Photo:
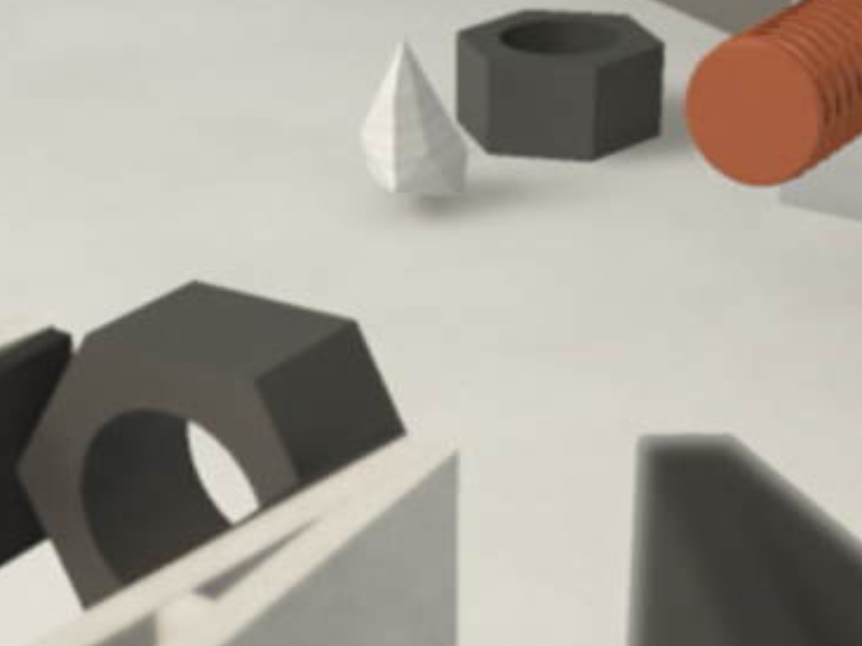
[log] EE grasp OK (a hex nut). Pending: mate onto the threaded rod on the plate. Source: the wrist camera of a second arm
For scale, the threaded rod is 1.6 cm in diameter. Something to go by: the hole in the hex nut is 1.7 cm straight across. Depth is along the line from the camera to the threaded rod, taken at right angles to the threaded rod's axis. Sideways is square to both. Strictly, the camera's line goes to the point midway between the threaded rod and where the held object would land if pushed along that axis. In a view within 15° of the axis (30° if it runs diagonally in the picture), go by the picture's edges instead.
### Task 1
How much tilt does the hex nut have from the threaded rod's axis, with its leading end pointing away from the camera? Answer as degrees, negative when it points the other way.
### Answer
4
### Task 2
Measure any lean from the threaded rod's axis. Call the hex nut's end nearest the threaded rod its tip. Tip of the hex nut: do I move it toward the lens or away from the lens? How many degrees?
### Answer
Toward the lens, 4°
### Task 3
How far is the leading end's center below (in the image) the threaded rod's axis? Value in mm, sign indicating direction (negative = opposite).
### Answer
3.6
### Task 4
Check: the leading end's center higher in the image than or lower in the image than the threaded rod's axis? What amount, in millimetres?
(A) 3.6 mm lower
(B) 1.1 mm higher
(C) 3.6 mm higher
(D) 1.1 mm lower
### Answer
A
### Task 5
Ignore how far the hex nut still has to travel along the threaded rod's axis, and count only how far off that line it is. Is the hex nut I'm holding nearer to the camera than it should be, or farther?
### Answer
It's farther than it should be.
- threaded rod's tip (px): (751,115)
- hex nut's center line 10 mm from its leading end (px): (199,500)
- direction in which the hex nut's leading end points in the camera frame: [0.58, -0.35, 0.74]
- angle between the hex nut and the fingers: 4°
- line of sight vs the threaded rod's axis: 31°
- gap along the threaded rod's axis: 79.3 mm
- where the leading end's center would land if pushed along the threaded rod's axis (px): (750,156)
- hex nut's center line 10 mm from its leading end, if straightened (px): (194,503)
